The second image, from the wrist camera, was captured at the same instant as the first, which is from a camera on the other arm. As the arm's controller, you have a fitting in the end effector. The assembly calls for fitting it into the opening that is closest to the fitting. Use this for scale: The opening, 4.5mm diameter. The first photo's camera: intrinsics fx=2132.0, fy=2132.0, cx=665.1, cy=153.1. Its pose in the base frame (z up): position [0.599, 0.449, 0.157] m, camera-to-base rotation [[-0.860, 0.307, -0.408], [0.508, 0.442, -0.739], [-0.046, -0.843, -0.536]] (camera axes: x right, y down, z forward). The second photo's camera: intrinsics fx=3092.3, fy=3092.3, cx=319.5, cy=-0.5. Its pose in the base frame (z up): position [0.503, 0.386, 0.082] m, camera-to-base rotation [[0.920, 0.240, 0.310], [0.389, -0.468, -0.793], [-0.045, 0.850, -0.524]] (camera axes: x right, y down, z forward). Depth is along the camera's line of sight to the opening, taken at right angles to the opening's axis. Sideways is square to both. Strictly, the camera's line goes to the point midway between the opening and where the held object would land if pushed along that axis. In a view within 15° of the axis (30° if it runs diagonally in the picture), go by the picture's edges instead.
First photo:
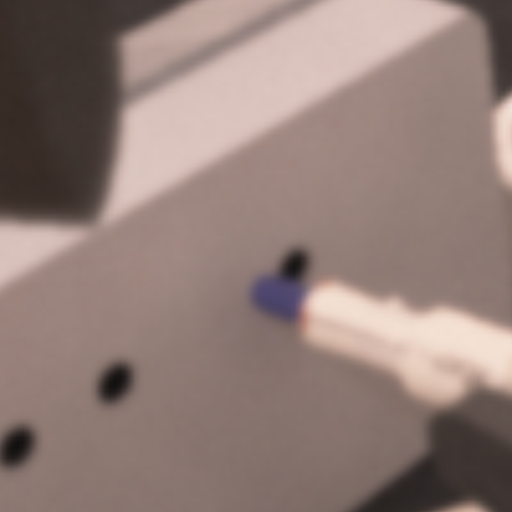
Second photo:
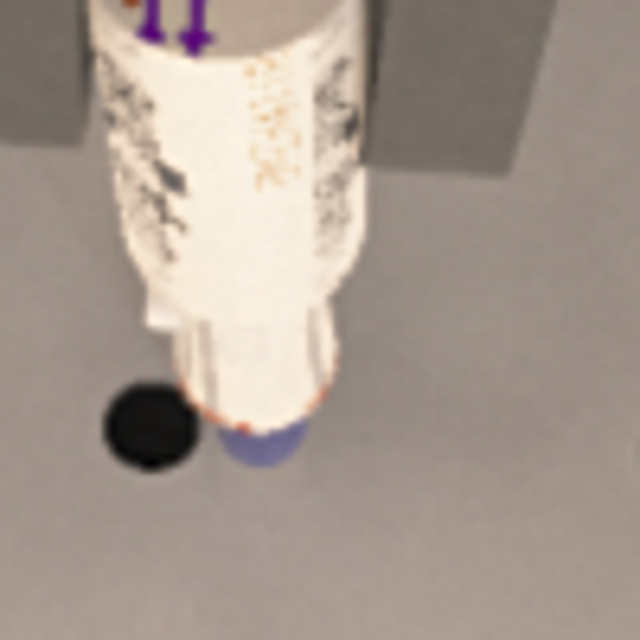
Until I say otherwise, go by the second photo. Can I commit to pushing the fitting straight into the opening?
Not yet. Swing the fitting's tail end 3 degrees to the right and 4 degrees further from the camera, pivoting on its tip. Shift the fitting 5 mm to the left. Then guide it straight in.
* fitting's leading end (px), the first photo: (263, 291)
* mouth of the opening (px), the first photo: (293, 267)
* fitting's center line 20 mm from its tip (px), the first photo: (402, 342)
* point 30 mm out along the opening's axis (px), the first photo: (500, 368)
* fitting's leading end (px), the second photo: (261, 425)
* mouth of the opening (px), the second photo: (152, 426)
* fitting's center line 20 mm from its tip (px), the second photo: (248, 254)
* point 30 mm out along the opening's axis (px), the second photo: (145, 93)
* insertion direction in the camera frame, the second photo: [-0.04, 0.52, 0.85]
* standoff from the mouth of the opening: 1 mm
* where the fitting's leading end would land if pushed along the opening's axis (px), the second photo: (261, 432)
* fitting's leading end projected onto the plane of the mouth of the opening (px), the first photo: (259, 289)
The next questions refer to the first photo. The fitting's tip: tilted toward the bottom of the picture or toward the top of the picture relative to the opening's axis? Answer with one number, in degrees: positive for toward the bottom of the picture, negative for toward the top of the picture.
5
